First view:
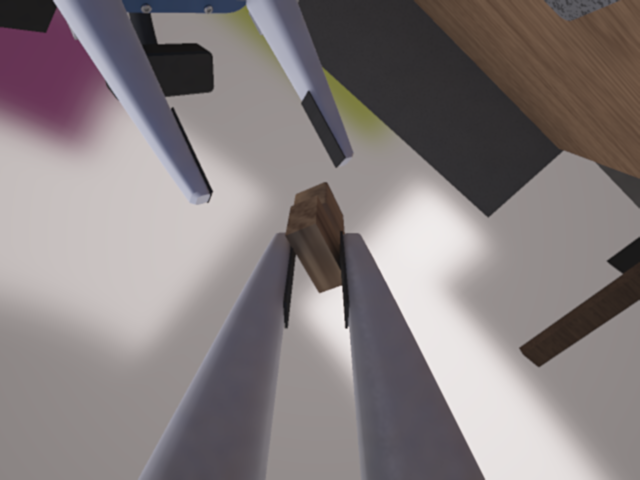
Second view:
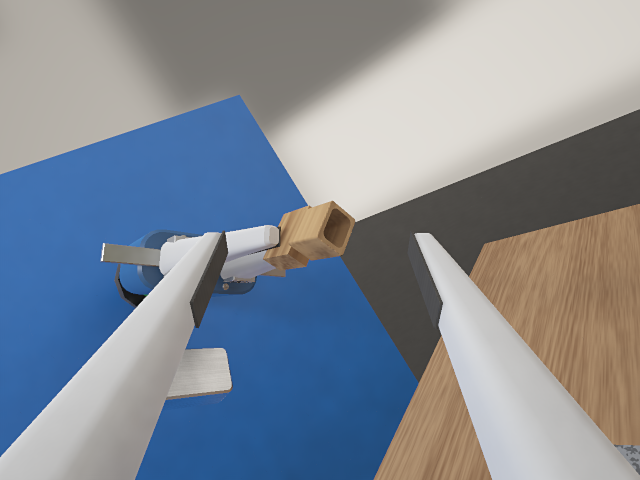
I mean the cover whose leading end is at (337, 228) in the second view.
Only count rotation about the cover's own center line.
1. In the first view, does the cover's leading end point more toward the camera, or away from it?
Away
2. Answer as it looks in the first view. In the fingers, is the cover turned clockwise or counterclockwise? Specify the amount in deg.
Counterclockwise, 24.7°
